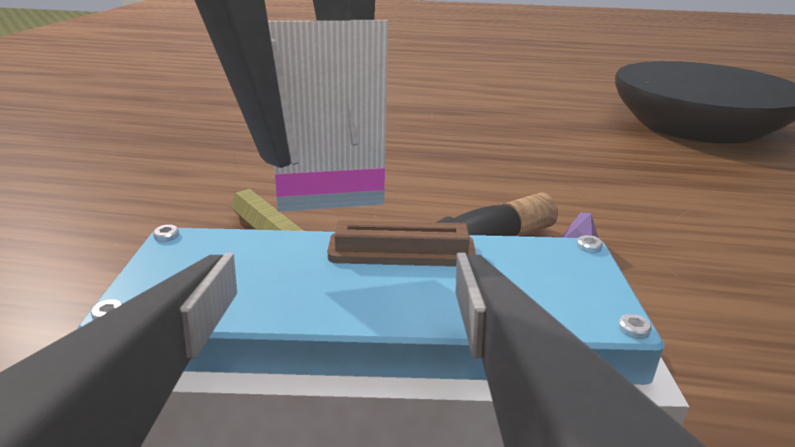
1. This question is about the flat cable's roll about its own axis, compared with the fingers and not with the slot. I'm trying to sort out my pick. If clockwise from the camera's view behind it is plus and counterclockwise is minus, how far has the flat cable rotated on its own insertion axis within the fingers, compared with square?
27°

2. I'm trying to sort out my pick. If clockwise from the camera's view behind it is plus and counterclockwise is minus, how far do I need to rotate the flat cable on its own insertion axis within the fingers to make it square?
-27°

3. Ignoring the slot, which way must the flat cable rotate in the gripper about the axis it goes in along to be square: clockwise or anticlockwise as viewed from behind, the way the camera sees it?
anticlockwise

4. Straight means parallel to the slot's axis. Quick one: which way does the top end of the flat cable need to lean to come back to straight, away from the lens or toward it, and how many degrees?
Toward the lens, 2°

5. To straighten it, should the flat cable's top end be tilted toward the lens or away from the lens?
Toward the lens, 2 degrees.

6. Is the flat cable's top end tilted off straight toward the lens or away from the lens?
Away from the lens, 2 degrees.

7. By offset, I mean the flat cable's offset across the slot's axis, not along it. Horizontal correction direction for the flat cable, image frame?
right

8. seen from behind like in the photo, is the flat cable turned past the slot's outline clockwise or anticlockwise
anticlockwise

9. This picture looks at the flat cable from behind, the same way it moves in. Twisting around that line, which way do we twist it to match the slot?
Clockwise.

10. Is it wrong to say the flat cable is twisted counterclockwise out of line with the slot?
No
